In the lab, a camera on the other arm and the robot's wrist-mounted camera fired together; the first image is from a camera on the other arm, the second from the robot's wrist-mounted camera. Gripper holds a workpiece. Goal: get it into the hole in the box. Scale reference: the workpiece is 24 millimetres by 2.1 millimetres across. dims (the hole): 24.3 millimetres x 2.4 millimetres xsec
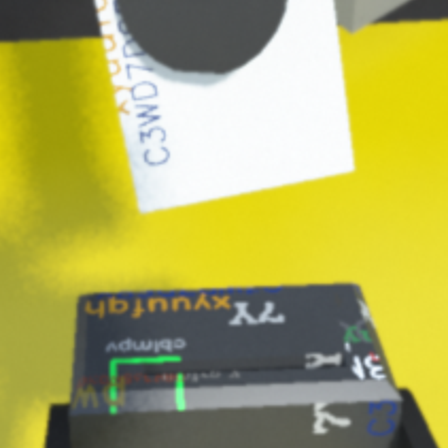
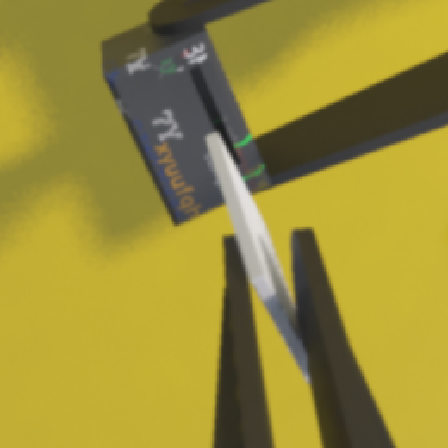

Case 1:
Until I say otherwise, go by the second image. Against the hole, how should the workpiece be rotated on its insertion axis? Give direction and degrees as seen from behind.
Clockwise 3°
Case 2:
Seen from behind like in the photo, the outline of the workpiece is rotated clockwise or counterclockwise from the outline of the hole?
counterclockwise
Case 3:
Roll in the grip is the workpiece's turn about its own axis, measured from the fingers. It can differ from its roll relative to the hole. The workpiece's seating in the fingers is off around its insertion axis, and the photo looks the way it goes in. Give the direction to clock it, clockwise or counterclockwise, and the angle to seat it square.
clockwise, 20°
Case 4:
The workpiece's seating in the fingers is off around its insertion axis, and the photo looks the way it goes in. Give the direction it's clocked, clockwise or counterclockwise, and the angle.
counterclockwise, 20°
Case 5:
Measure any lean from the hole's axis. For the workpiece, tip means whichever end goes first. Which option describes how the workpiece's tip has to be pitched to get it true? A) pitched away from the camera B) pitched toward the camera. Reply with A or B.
A
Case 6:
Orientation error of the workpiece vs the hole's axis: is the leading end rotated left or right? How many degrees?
1° left
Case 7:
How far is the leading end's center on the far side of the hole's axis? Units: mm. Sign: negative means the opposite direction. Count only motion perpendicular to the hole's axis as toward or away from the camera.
0.1
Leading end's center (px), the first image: (246, 187)
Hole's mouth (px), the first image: (244, 364)
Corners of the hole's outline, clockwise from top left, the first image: (142, 362), (343, 353), (347, 366), (142, 375)
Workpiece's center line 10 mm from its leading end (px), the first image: (232, 107)
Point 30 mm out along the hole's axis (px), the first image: (248, 138)
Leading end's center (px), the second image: (236, 182)
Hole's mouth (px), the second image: (215, 117)
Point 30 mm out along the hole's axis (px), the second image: (242, 201)
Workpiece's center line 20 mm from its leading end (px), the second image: (265, 268)
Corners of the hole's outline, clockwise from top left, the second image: (187, 70), (199, 65), (241, 163), (230, 168)
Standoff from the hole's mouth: 23.9 mm
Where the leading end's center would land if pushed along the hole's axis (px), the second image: (215, 118)
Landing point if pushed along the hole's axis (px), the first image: (243, 364)
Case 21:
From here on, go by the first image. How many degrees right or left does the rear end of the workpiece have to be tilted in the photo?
9° right.
